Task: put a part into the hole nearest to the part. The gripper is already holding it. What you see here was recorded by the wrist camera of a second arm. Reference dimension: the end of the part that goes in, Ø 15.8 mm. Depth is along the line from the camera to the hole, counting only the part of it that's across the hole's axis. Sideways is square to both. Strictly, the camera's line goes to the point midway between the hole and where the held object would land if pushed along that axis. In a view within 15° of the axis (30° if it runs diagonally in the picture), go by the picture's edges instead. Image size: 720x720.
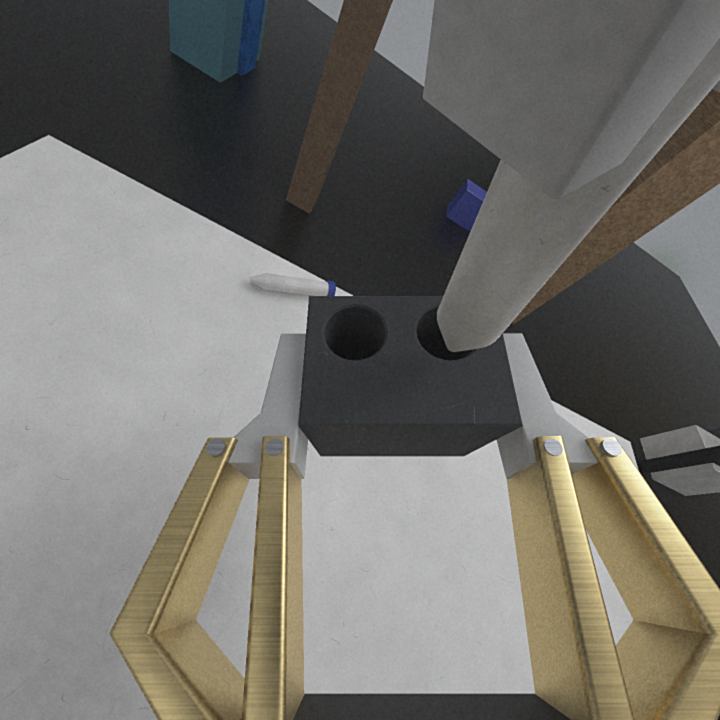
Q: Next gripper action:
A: Shift the part 3.4 mm left and 7.4 mm farther from the camera. Then guide it straight in.
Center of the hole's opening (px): (447, 331)
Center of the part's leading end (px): (453, 345)
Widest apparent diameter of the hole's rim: 63 px
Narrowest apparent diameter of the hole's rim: 52 px
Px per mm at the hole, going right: 3.3
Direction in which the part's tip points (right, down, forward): [-0.01, 0.41, 0.91]
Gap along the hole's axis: 6.1 mm
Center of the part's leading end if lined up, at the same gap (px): (452, 321)
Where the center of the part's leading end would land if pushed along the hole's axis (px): (448, 355)
